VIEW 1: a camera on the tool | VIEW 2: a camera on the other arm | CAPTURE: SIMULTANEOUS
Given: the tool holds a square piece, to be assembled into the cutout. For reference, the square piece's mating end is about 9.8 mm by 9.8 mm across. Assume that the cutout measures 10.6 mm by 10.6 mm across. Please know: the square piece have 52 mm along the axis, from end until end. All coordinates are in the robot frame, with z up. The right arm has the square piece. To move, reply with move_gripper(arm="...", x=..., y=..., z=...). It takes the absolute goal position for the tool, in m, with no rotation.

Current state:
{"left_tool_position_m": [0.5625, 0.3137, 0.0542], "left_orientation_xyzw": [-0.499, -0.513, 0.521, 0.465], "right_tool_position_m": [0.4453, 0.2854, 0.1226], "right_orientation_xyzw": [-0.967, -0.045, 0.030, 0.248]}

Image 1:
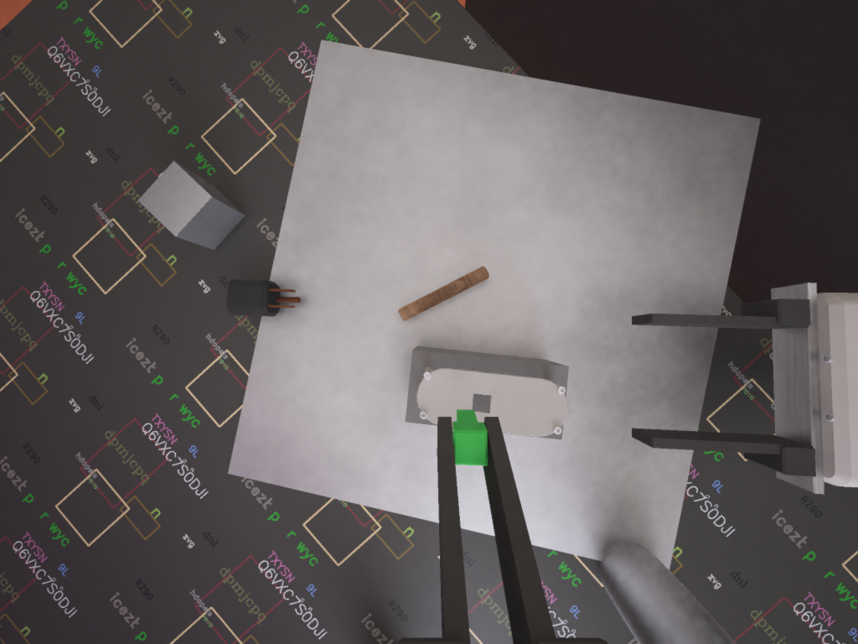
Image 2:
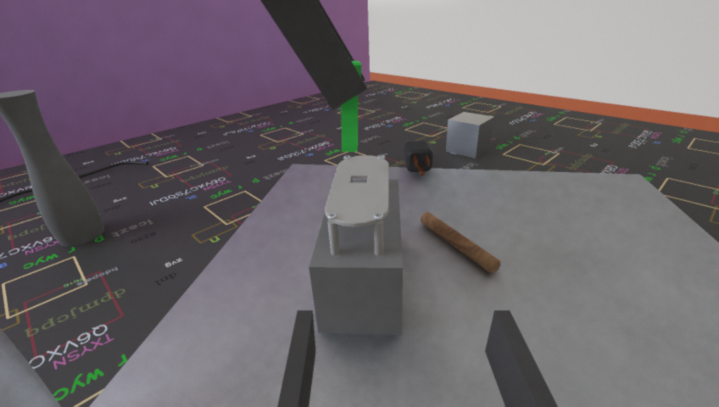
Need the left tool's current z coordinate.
0.0542 m

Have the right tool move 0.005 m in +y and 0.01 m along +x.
move_gripper(arm="right", x=0.4553, y=0.2904, z=0.1226)
